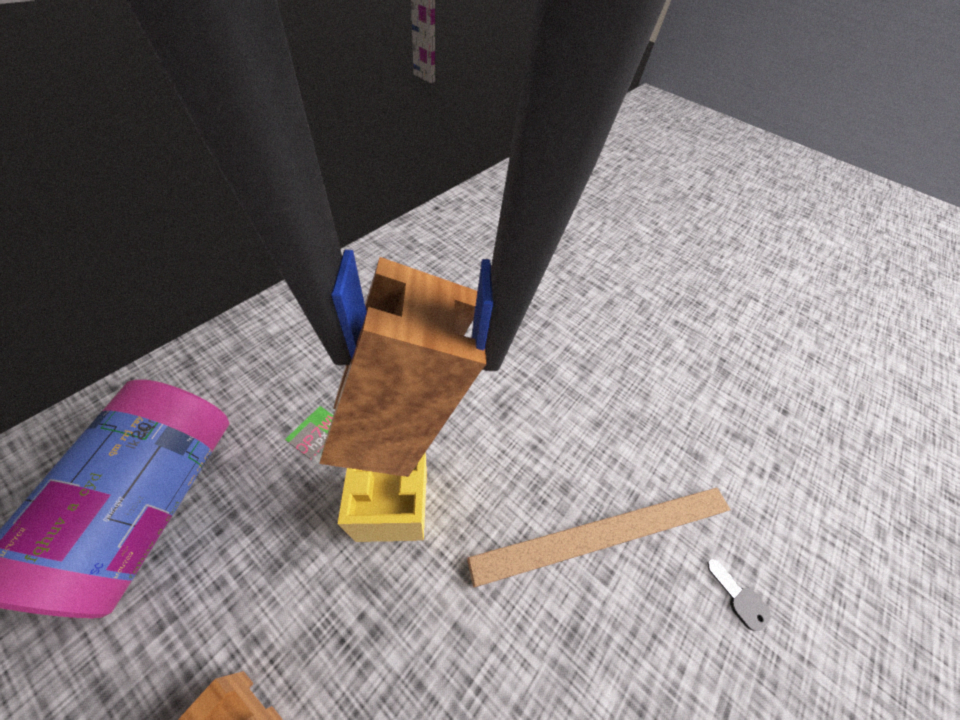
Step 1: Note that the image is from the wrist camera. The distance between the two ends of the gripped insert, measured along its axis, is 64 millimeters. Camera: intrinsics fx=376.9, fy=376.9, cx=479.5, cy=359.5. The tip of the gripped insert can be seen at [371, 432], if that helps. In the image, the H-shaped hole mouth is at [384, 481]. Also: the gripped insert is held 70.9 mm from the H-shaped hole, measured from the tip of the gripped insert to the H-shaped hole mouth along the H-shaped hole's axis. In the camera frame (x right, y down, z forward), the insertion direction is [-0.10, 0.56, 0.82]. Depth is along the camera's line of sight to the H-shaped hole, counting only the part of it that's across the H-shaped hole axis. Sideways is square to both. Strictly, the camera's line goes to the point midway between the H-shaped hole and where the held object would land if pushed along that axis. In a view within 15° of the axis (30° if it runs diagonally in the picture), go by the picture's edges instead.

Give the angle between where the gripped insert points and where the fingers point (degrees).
22°
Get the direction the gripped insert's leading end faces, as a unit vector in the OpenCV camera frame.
[-0.43, 0.64, 0.64]
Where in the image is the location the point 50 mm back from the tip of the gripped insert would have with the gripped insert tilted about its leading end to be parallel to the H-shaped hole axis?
[346, 356]
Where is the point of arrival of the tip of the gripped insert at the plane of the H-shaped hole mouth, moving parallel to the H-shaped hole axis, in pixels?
[389, 487]
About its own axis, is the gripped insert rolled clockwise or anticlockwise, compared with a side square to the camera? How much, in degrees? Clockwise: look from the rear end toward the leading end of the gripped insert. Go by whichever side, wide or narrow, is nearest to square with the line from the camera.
anticlockwise, 14°
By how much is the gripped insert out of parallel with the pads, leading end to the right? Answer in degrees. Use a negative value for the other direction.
-20
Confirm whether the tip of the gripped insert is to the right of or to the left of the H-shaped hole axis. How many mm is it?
right, 1.5 mm
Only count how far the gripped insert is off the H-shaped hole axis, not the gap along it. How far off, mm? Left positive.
-1.5 mm
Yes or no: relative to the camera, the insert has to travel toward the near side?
No
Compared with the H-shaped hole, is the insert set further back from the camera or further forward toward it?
Further forward
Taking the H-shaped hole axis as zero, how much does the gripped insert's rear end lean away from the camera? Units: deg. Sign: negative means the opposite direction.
0
